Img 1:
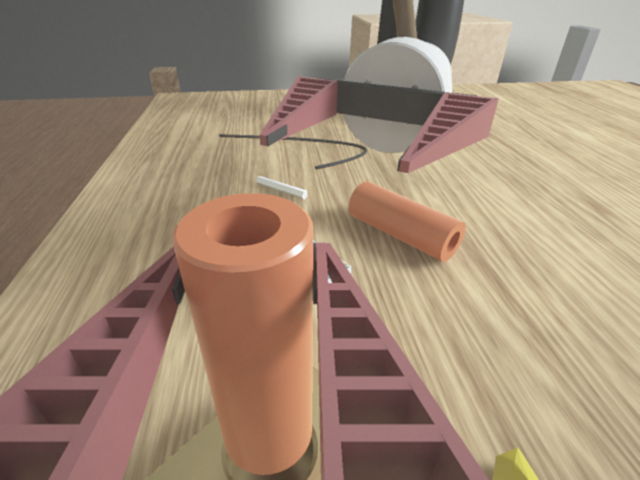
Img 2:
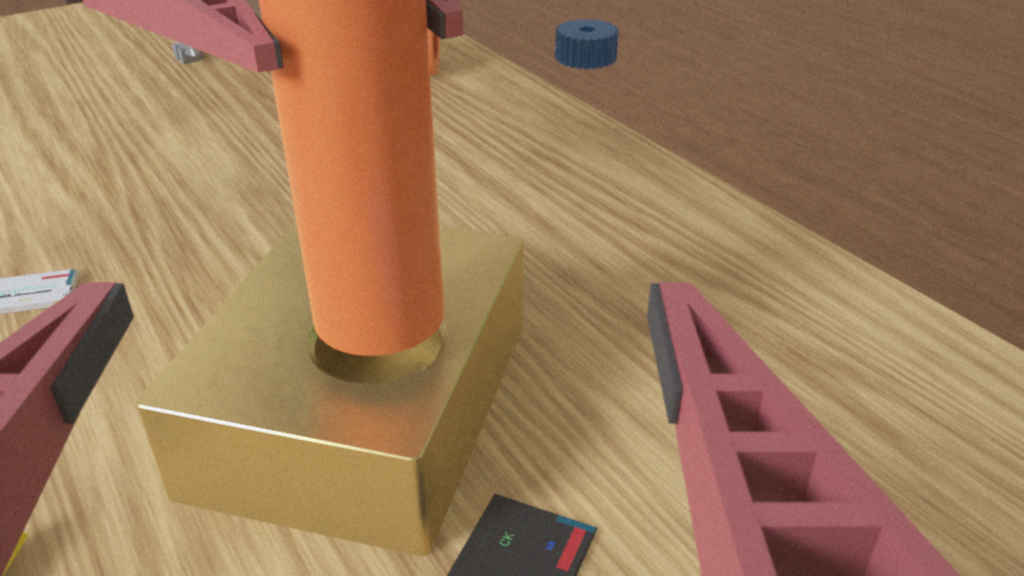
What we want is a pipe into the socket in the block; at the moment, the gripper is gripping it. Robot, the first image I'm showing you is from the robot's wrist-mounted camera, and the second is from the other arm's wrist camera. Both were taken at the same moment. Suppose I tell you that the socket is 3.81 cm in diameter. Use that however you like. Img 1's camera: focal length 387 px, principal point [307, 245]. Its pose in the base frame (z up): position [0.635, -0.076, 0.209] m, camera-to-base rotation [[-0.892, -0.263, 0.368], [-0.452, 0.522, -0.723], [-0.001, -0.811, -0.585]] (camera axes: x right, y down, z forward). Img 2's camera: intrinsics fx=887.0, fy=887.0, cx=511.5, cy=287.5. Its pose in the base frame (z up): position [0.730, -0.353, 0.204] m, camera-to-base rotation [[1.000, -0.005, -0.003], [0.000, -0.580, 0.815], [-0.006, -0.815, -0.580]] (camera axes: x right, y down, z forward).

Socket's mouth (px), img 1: [270, 446]
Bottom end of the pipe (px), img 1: [267, 427]
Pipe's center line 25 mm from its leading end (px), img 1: [263, 393]
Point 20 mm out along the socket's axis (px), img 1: [267, 421]
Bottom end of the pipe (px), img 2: [379, 314]
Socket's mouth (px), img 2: [377, 336]
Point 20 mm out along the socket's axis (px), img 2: [371, 282]
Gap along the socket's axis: 10 mm
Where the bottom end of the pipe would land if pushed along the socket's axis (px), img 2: [382, 341]
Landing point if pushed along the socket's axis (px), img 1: [269, 440]

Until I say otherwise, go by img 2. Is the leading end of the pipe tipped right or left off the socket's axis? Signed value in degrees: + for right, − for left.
0

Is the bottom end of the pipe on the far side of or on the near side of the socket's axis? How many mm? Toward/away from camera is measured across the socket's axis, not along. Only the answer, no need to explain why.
Near side, 3 mm

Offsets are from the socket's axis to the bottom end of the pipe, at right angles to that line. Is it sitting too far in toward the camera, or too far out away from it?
Too far in toward the camera
